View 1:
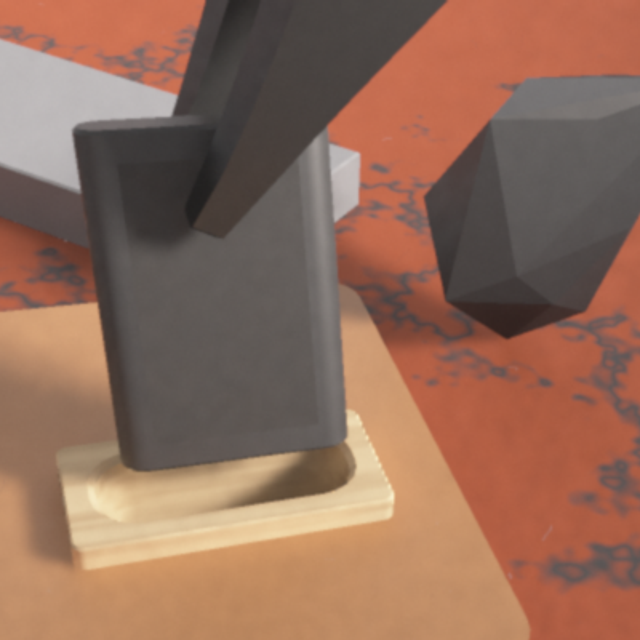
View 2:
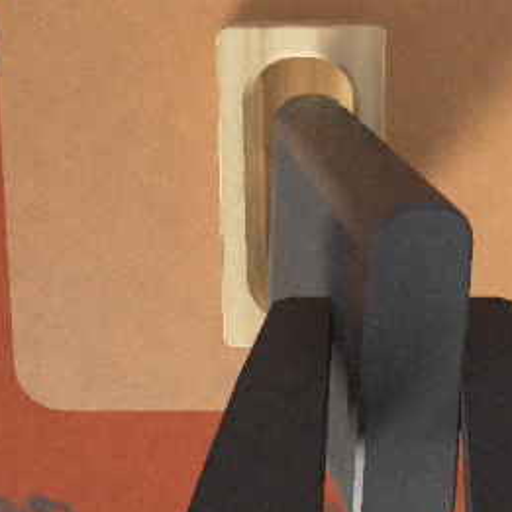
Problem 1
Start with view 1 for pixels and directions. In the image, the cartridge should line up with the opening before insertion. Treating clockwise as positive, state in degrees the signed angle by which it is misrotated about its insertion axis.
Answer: +4°
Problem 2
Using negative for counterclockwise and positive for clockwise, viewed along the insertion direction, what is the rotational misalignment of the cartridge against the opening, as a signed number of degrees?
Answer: +4°
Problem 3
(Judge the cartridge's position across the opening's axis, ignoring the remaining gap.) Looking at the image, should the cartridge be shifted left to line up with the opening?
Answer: Yes
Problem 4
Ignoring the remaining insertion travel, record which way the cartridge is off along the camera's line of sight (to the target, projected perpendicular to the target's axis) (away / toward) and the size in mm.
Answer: Away, 1.2 mm
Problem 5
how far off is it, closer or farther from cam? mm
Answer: farther, 1.2 mm
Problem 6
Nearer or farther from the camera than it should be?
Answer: farther
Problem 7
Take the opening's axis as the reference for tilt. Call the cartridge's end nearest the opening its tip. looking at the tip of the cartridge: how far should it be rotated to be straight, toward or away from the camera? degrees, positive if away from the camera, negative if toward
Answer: +17°
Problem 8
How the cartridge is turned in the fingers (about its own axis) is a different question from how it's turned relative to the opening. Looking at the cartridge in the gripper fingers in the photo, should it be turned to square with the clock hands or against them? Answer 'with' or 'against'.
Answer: against
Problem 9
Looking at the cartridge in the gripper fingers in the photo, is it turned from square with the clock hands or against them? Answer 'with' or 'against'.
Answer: with
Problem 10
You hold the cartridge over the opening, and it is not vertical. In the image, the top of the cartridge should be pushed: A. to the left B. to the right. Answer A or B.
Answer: B
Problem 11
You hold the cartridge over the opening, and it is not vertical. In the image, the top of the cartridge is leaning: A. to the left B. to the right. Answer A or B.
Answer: A
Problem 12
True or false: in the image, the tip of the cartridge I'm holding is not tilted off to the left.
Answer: True
